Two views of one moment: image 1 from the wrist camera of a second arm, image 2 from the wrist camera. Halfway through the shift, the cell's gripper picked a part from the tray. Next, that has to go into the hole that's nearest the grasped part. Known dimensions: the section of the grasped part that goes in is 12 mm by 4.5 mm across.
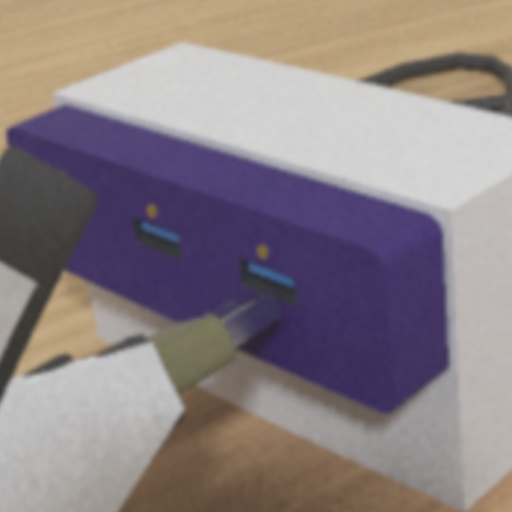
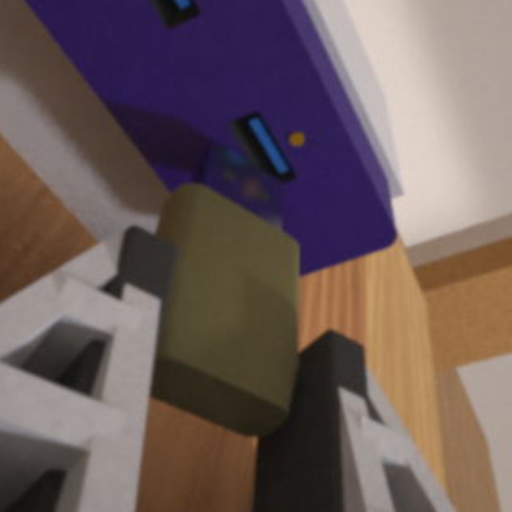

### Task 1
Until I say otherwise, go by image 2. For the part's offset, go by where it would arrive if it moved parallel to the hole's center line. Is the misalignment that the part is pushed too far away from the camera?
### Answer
Yes
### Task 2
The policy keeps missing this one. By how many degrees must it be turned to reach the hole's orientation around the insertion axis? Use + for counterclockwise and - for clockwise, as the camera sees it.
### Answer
-27°
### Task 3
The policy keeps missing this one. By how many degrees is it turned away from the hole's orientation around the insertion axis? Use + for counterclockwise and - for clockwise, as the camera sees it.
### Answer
27°
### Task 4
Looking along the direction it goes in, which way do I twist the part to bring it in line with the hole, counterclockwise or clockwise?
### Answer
Twist it 27° clockwise.
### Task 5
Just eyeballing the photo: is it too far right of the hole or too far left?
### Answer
It's too far left.
